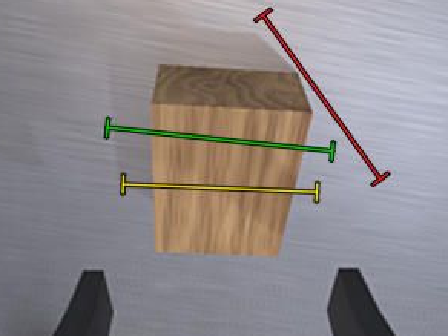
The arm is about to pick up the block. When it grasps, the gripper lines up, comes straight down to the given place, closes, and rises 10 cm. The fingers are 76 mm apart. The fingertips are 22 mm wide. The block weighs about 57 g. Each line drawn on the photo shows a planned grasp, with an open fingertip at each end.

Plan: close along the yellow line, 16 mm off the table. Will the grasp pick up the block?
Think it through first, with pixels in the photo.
Open fingertips: (123, 184) and (316, 192)
Way in: clear.
The fingers overlap it by 14 mm from their tips.
Width at the pads: 49 mm
Once gripped, the pads press on it head-on.
Weight: about 57 g
Center of mass: (222, 166), 9 mm horizontally from the middle of where it's gripped
The pads can hold that.
Answer: Yes
